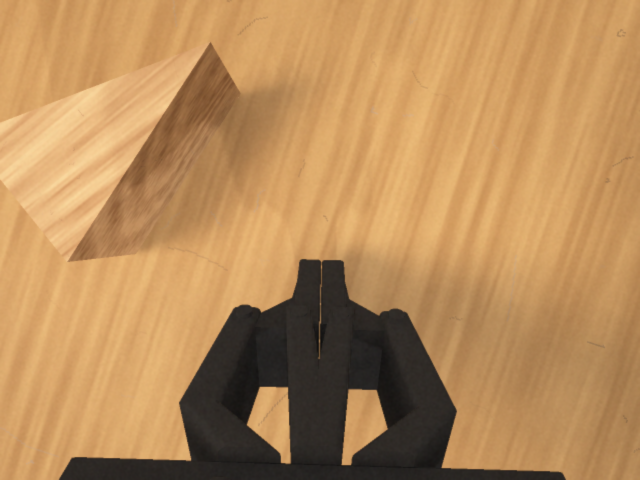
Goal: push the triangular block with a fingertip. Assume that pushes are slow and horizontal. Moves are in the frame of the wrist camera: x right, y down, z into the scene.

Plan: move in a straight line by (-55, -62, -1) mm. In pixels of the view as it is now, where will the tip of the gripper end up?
(165, 116)

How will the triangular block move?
It slides, and turns counterclockwise by about 25° (seen from above).

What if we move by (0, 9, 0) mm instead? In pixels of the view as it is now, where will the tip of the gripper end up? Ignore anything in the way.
(320, 315)

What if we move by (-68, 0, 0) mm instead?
(132, 289)
